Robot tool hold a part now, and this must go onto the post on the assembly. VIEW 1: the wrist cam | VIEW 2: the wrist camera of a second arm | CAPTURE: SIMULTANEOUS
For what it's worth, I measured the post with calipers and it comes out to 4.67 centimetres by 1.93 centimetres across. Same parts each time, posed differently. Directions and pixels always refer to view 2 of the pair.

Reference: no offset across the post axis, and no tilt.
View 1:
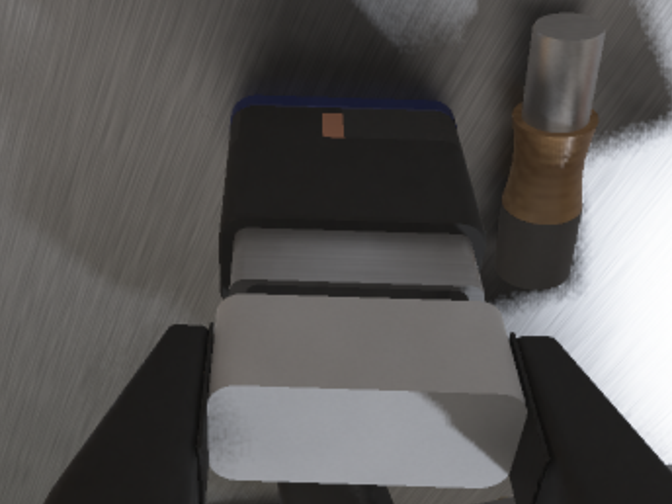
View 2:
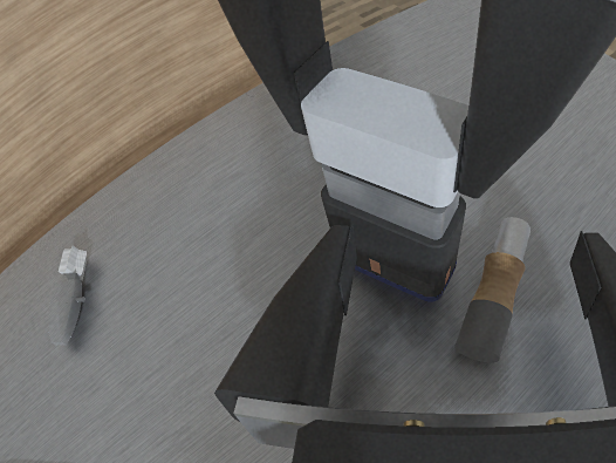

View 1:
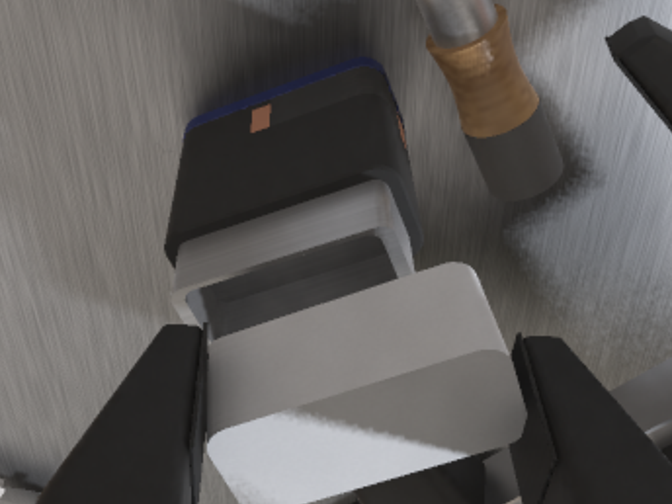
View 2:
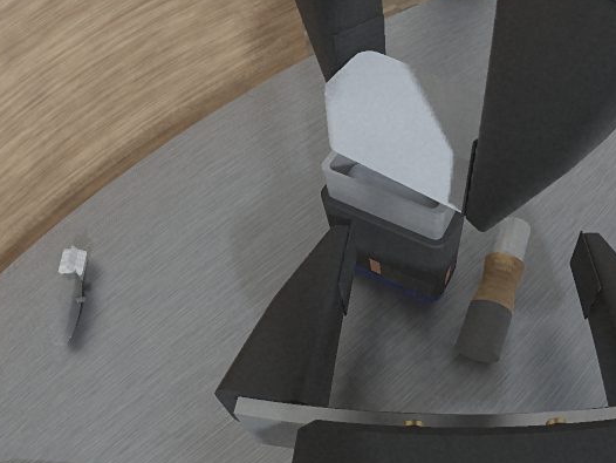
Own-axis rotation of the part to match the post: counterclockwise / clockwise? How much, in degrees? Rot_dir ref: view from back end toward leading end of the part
Counterclockwise, 2 deg
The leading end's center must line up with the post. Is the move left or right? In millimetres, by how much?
Left, 7.7 mm
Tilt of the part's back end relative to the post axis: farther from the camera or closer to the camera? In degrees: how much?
Closer, 3 deg
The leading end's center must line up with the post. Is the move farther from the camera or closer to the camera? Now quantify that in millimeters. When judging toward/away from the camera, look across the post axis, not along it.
Farther, 7.0 mm
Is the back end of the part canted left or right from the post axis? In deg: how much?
Right, 4 deg
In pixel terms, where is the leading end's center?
(414, 154)
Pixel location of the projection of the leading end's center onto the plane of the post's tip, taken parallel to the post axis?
(413, 186)

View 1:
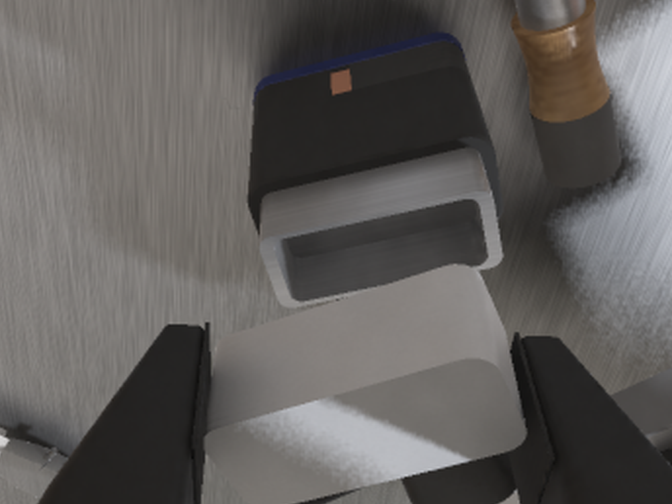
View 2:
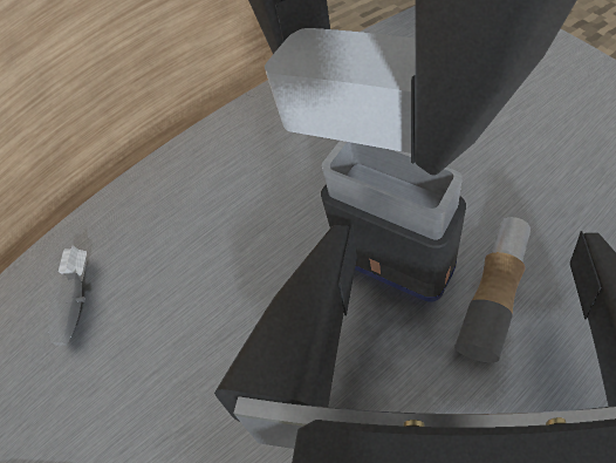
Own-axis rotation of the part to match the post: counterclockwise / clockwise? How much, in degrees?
Clockwise, 10 deg
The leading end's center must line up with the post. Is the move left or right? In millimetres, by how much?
Right, 6.0 mm
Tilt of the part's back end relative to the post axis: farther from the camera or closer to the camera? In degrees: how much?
Farther, 1 deg
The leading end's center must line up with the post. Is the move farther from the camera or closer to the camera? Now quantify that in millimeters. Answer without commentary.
Closer, 2.2 mm
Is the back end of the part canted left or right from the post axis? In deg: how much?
Left, 2 deg
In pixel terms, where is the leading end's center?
(367, 116)
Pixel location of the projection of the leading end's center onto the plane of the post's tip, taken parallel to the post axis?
(372, 166)

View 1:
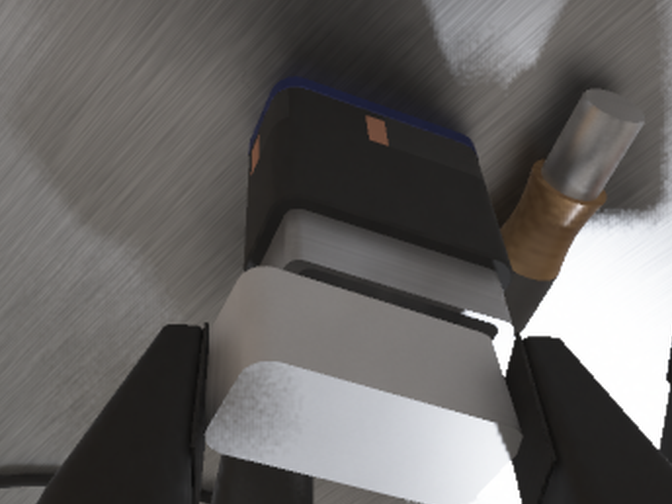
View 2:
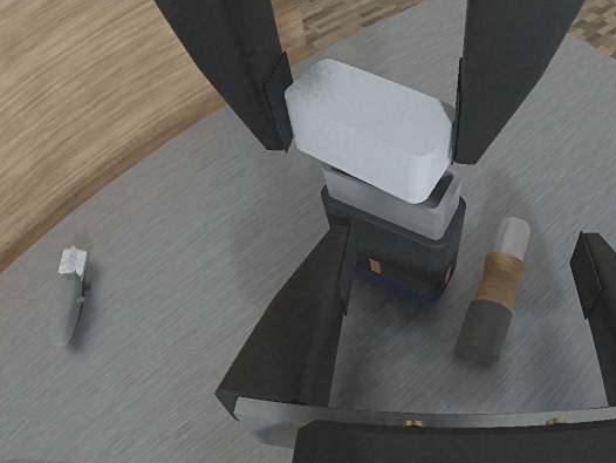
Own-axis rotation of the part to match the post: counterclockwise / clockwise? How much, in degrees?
Counterclockwise, 3 deg
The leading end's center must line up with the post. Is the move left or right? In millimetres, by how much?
Right, 6.4 mm
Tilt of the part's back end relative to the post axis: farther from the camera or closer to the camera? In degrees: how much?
Closer, 2 deg
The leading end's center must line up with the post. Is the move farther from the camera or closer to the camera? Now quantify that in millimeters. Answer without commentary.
Closer, 3.5 mm
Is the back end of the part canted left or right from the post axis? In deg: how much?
Right, 2 deg
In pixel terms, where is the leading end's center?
(370, 151)
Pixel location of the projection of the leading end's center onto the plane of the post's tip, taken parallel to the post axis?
(371, 164)

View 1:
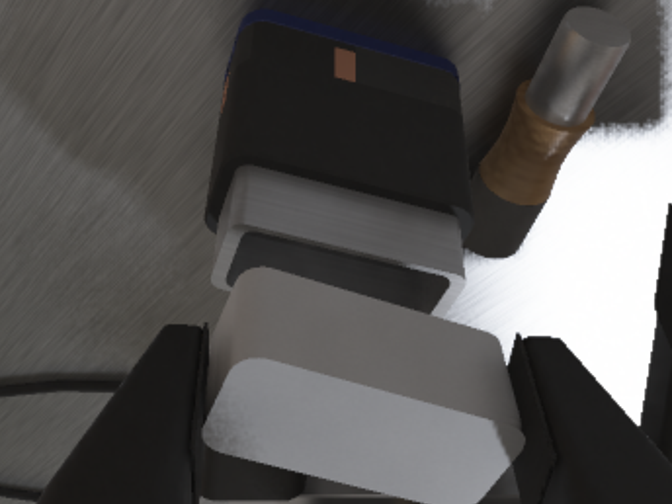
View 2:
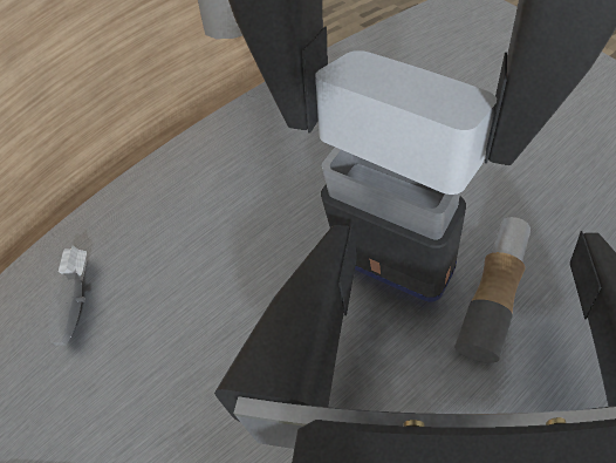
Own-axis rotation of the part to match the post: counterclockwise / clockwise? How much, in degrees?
Counterclockwise, 4 deg
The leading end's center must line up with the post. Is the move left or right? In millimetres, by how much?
Left, 3.3 mm
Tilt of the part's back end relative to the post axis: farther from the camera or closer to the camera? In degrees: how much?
Farther, 9 deg
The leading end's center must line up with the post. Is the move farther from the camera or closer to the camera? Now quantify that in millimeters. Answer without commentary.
Farther, 2.0 mm
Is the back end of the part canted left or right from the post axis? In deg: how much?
Right, 5 deg
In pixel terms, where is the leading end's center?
(399, 146)
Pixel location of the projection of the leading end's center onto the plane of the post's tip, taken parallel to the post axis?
(400, 174)

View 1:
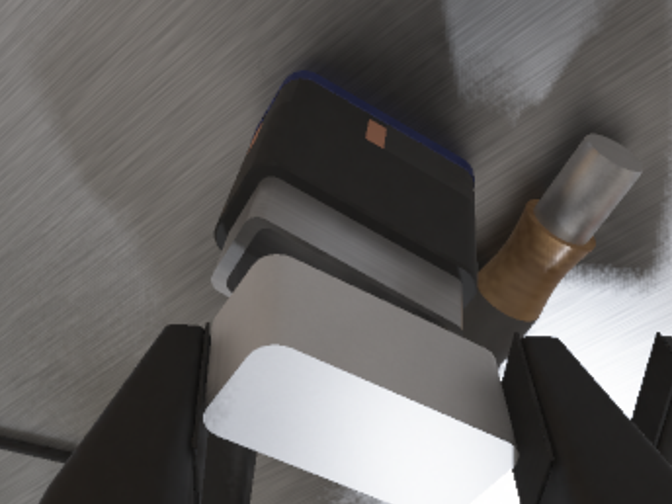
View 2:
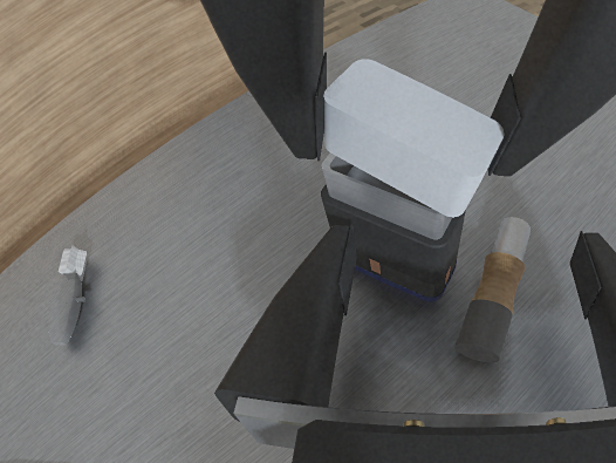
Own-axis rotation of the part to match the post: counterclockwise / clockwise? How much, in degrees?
Counterclockwise, 2 deg
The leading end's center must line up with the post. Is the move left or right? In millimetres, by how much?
Left, 4.5 mm
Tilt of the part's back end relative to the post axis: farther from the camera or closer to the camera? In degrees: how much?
Closer, 5 deg
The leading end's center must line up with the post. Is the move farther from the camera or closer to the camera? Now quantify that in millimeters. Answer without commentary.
Farther, 2.0 mm
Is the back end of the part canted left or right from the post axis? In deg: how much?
Right, 8 deg
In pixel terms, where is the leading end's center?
(403, 158)
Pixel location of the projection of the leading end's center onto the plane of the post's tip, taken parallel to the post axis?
(404, 174)
